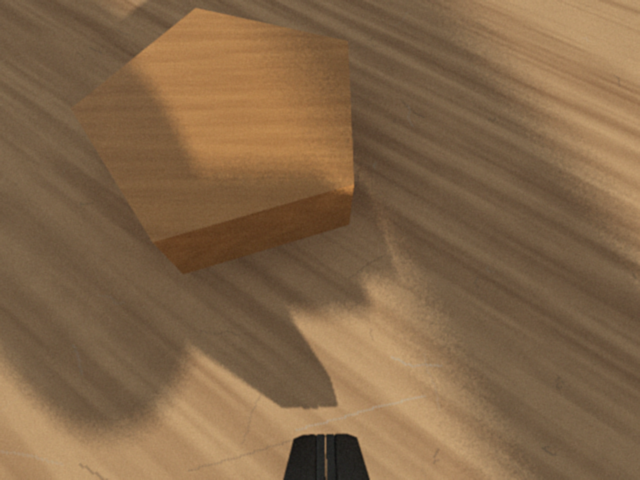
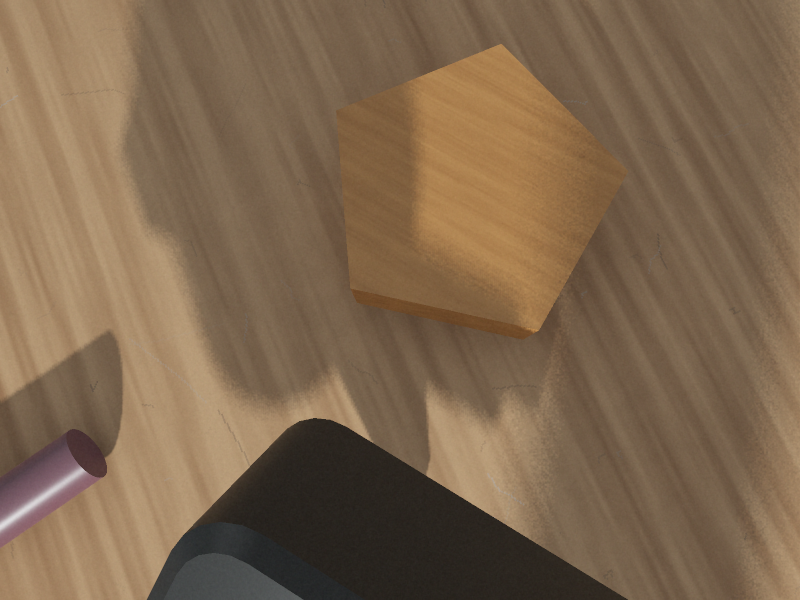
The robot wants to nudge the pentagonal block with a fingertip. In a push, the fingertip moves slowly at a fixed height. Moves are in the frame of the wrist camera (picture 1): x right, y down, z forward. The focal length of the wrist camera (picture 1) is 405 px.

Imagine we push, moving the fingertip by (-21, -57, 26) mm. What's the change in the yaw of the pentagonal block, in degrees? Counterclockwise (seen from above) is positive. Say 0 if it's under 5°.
0

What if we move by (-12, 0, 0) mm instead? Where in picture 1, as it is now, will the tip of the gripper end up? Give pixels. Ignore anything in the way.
(276, 438)
